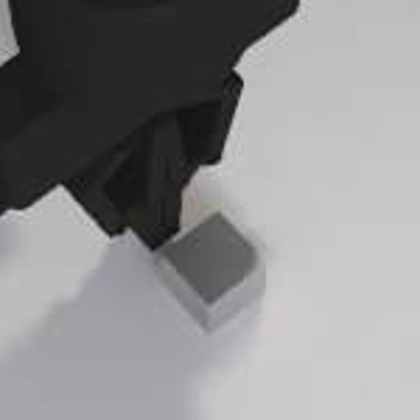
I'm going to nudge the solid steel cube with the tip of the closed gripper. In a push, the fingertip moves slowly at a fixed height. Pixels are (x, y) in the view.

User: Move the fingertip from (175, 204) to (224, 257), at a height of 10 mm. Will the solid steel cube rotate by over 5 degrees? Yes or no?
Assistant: Yes
